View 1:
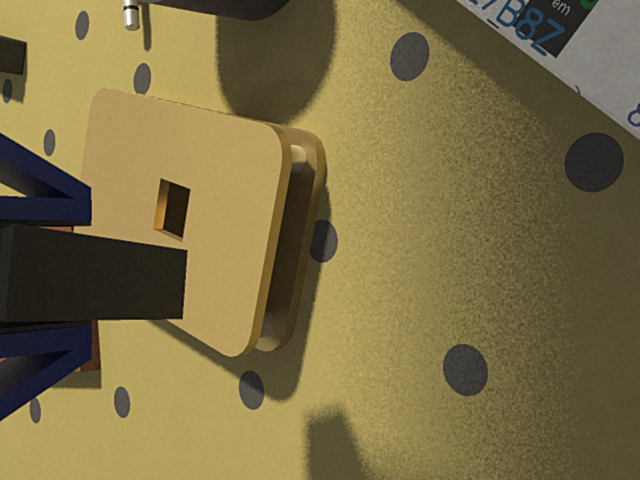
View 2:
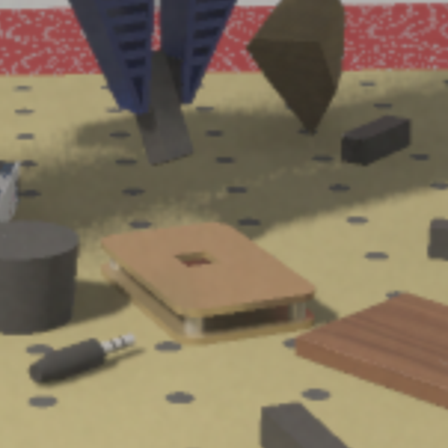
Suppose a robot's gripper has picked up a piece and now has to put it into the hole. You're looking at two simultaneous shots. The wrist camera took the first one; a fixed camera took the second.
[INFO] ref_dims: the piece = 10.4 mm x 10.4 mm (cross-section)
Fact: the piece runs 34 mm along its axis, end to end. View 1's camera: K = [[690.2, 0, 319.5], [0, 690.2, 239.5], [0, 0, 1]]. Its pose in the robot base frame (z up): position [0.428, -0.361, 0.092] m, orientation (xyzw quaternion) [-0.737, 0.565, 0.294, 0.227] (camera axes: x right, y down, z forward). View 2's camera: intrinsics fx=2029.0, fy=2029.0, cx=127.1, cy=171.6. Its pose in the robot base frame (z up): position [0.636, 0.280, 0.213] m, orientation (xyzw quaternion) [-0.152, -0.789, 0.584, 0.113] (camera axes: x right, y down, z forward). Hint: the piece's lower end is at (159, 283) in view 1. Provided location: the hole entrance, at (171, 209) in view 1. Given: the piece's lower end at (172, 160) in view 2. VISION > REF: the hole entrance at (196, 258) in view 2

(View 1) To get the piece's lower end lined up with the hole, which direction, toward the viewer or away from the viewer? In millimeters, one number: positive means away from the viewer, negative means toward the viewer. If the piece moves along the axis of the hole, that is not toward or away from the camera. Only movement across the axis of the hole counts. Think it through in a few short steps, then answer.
View 1: tip at (159, 283), hole at (171, 209)
View 2: tip at (172, 160), hole at (196, 258)
Let g be the gap along the axis, d the offset away from view 1's camera, and s the offset downward in view 1
s ≈ 12.9 mm
In view 1 it looks 1.4 mm out along the axis: 0.83 g + 0.56 d - 0.03 s = 1.4
In view 2 it looks 30.4 mm out along the axis: 0.94 g - 0.26 d + 0.21 s = 30.4
Solving: g = 21.5 mm, d = -28.7 mm
So: 28.7
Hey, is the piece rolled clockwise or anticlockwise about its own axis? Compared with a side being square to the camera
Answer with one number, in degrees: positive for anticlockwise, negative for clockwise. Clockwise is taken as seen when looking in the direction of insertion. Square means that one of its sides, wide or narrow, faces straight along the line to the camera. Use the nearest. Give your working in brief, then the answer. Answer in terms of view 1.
Across its tip, its midline runs from (157, 312) to (161, 254)
Square to the camera, that would run from (156, 312) to (161, 254)
So it's rolled about 1° anticlockwise
So: 1
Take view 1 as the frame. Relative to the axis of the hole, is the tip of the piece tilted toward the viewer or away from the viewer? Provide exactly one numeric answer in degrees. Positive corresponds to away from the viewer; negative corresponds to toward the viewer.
21
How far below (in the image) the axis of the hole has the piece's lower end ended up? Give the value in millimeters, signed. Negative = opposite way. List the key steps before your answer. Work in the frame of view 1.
Tip at (159, 283), hole at (171, 209)
Gap along the axis ≈ 21.5 mm
Pushed straight in, it lands at (264, 277)
Its miss has a component of 67.8 px toward the bottom of the picture
Scale that way ≈ 5.26 px/mm
Offset = 67.8 / 5.26 = 12.9 mm
So: 12.9
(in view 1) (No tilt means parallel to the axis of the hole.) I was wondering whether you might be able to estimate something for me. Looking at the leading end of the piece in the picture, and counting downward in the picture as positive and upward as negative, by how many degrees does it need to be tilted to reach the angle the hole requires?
-6°
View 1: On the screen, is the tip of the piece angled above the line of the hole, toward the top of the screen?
No
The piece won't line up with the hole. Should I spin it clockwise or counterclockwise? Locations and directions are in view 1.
Spin it 15° clockwise.
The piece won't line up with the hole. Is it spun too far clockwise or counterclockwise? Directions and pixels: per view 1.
It's spun 15° too far counterclockwise.
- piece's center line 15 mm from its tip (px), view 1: (91, 278)
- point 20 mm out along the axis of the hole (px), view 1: (78, 205)
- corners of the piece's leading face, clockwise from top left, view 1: (137, 253), (186, 254), (181, 314), (132, 311)
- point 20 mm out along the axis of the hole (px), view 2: (197, 195)
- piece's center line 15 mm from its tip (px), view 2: (158, 114)
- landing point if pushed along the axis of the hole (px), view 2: (172, 226)
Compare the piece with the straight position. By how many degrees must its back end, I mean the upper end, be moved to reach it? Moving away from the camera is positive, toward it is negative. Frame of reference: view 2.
-13°
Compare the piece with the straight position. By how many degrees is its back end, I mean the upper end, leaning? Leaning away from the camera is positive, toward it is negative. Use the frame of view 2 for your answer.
+13°
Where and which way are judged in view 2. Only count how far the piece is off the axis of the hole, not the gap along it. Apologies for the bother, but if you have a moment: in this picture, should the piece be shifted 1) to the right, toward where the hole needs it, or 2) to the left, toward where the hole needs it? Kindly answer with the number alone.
1
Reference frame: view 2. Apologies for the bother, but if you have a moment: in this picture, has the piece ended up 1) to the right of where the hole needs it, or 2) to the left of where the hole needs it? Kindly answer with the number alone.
2
